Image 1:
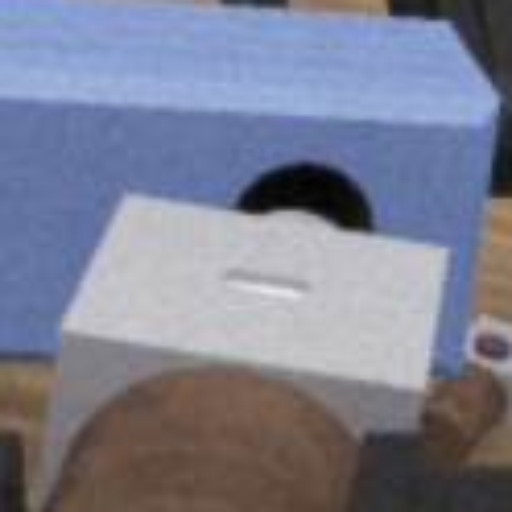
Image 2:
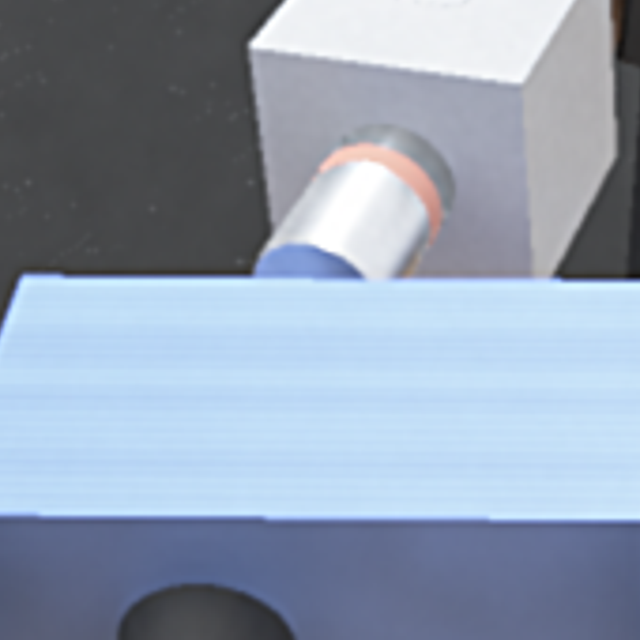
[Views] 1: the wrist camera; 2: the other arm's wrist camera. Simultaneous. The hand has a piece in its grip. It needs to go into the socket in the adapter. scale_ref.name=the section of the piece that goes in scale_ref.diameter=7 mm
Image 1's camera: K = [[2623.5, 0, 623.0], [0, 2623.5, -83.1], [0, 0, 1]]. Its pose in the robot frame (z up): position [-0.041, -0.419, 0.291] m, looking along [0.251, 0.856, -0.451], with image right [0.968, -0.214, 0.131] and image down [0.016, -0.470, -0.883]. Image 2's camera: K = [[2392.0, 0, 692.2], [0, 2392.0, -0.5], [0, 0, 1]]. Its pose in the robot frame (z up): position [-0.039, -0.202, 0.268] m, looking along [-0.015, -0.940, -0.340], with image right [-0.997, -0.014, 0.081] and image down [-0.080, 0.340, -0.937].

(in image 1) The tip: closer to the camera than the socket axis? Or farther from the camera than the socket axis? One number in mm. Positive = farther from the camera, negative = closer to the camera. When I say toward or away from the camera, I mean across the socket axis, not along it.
-0.8
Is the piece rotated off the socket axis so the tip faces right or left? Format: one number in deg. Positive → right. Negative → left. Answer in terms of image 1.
14
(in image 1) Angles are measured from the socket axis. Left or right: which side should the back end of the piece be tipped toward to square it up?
Right
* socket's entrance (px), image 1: x=300, y=231
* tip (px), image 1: x=292, y=271
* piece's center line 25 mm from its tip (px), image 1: x=221, y=507
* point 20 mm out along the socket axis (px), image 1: x=363, y=388
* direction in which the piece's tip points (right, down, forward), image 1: [0.00, -0.27, 0.96]
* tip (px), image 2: x=315, y=297
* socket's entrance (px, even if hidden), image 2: x=268, y=387
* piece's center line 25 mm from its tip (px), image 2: x=484, y=43
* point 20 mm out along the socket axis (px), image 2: x=326, y=137
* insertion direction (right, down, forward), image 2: [-0.01, 0.55, -0.84]
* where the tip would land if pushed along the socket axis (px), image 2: x=296, y=383
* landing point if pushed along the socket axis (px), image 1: x=275, y=226
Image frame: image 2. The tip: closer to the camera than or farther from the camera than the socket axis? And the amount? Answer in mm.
closer, 0.6 mm
